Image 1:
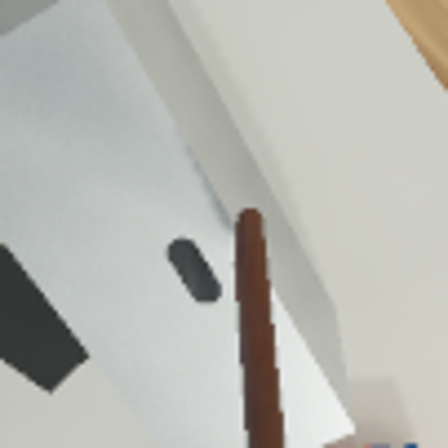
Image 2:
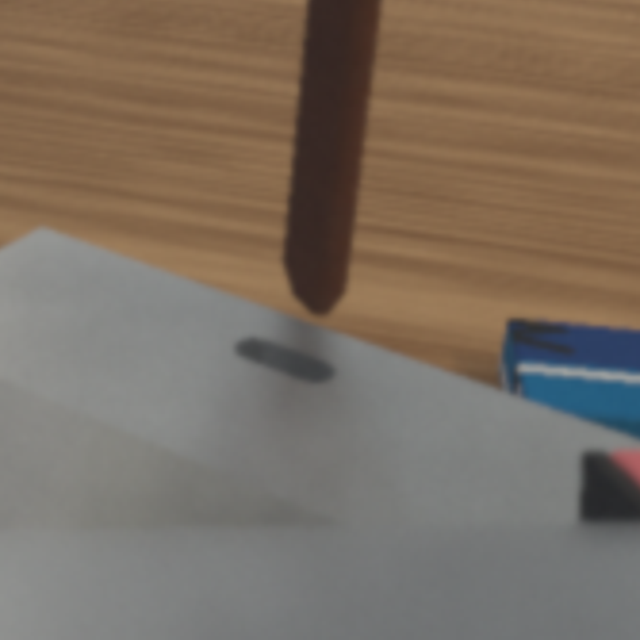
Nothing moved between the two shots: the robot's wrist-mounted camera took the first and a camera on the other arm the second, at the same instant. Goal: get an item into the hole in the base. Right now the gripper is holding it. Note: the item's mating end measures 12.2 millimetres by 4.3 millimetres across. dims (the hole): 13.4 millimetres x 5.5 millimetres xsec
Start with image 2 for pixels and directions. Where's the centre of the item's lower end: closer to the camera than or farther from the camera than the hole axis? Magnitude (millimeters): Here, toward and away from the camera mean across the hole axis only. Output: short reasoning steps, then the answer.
Image 2: leading end at (310,303), hole at (284,359)
Image 1: leading end at (247,230), hole at (194,272)
Let g be the gap along the axis, d the offset away from image 2's camera, and s the offset to the right in image 2
s ≈ 2.5 mm
In image 2 it looks 7.5 mm out along the axis: 0.86 g + 0.51 d = 7.5
In image 1 it looks -6.3 mm out along the axis: 0.51 g - 0.71 d + 0.48 s = -6.3
Solving: g = 1.7 mm, d = 11.8 mm
Answer: 11.8 mm farther
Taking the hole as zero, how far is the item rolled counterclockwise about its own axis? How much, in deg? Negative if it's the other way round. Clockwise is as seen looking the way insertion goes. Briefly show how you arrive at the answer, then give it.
Across its leading end, its midline runs from (301,304) to (319,301)
Matched to the hole, that would run from (305,307) to (315,299)
So it's rolled about 32° clockwise
Answer: -32
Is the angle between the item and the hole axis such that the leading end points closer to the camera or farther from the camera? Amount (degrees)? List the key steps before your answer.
If it were straight, the item would be seen about 62° from end-on
It's seen about 62° from end-on
Its back end leans 62 - 62 = 0°
Answer: 0°
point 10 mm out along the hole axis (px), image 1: (195,305)
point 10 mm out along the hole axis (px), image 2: (291,286)
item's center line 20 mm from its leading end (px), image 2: (326,157)
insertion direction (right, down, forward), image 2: [-0.05, 0.87, 0.49]
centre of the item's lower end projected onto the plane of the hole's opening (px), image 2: (309,315)
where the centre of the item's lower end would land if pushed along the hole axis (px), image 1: (246,225)
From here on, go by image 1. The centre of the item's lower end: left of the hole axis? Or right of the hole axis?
right
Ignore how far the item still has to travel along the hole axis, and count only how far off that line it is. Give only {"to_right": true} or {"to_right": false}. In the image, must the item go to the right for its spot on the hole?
{"to_right": false}
